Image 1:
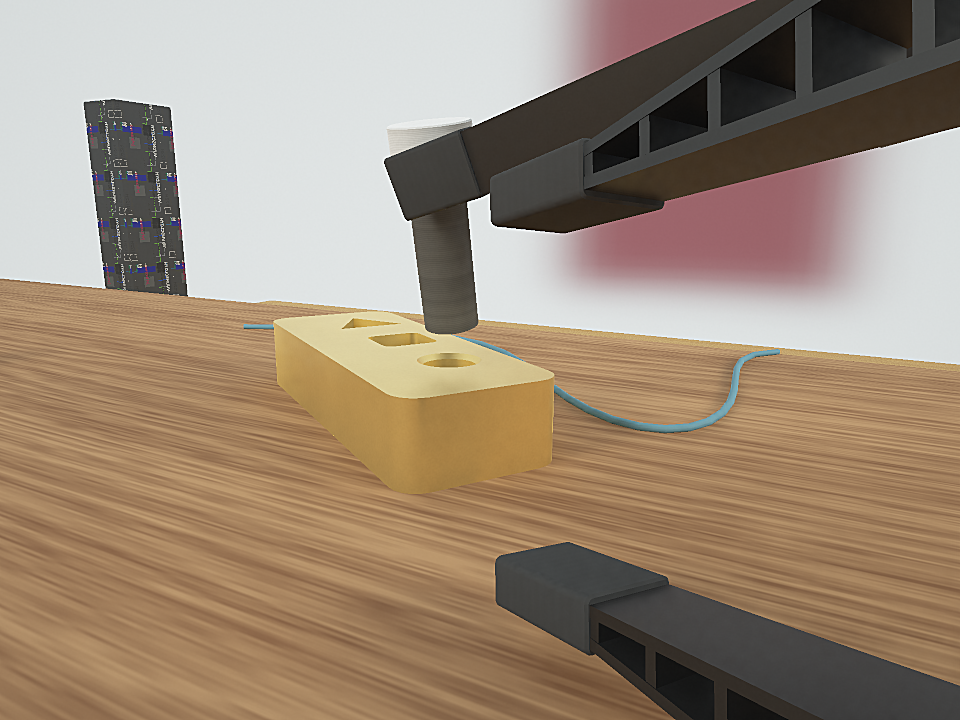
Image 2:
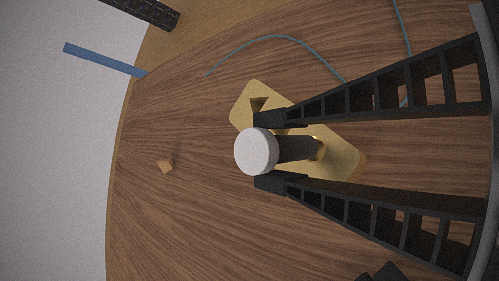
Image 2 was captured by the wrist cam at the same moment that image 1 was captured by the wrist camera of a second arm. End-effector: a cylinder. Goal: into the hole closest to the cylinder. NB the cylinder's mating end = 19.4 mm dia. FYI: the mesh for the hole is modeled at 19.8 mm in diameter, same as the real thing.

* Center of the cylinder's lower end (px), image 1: x=451, y=324
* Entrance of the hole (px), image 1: x=449, y=359
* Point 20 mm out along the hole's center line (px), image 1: x=449, y=305
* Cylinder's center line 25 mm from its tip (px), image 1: x=444, y=257
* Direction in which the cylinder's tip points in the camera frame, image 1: [0.09, 0.91, 0.40]
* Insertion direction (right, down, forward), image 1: [-0.01, 0.97, 0.23]
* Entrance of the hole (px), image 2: x=313, y=149
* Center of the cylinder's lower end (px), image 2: x=307, y=146
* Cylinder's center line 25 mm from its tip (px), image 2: x=291, y=148
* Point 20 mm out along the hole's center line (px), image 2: x=302, y=145
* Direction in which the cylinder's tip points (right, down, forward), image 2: [0.68, -0.02, 0.74]
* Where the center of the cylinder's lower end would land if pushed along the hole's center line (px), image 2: x=314, y=149
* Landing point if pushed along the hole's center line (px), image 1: x=451, y=360
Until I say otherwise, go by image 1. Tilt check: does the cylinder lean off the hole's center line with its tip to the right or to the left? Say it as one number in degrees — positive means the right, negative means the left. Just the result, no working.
6
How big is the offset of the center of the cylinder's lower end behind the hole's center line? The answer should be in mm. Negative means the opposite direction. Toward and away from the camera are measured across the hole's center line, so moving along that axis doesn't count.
-1
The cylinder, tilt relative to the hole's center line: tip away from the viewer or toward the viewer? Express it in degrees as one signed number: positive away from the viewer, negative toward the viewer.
11
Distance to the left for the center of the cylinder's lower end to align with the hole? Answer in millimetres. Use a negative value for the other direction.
1
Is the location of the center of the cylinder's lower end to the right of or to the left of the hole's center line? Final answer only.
Right
